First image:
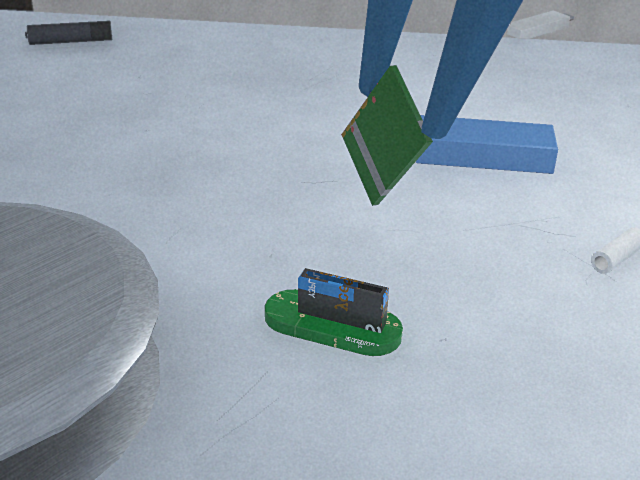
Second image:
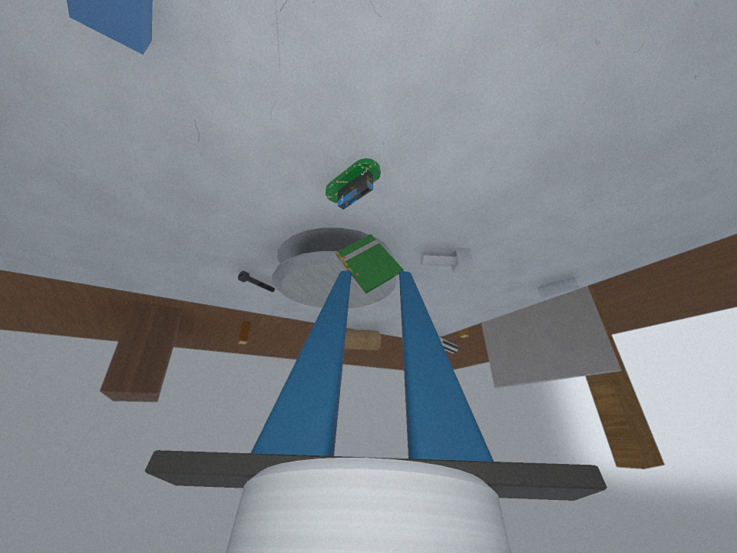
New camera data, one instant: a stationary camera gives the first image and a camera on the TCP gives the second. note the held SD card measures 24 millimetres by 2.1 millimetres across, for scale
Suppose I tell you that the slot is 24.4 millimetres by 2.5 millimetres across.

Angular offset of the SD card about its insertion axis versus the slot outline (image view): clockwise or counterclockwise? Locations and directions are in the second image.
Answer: clockwise
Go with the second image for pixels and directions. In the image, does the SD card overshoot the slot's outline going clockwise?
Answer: Yes.
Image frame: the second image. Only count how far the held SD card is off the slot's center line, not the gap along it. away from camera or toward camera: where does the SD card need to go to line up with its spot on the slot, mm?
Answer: away from camera, 3.7 mm
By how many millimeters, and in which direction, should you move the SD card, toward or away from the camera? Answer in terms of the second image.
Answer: 3.7 mm away from the camera
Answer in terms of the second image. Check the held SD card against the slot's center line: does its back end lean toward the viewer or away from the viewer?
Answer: Toward
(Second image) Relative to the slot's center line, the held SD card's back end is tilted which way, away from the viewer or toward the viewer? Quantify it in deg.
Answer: Toward, 11°
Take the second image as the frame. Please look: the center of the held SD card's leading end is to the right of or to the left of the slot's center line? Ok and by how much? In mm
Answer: Left, 0.7 mm
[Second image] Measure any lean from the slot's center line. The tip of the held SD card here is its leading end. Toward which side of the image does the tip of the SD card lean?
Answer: Left
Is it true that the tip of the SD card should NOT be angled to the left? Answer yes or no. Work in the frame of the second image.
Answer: yes
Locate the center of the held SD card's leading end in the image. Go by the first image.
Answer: (359, 169)
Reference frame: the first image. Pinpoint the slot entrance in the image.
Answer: (343, 281)
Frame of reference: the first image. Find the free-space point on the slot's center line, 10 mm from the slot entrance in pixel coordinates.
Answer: (344, 254)
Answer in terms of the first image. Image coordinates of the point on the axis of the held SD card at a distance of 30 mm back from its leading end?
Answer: (407, 107)
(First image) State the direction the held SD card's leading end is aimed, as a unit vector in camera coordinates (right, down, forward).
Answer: [-0.38, 0.47, 0.79]
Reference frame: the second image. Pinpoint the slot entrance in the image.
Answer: (354, 198)
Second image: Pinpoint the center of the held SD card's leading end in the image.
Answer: (353, 244)
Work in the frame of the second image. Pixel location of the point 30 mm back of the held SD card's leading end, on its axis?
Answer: (383, 279)
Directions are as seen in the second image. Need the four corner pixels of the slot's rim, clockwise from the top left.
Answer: (340, 206), (367, 187), (370, 190), (343, 208)
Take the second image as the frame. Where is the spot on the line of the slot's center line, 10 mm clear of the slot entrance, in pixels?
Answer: (354, 210)
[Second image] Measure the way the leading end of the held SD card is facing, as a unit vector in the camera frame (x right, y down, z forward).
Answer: [-0.54, -0.67, 0.51]
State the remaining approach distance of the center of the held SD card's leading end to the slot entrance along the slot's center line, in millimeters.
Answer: 37.8 mm
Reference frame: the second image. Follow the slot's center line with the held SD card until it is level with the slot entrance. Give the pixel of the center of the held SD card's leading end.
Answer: (353, 194)
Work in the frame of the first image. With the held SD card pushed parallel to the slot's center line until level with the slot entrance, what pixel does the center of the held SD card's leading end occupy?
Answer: (353, 277)
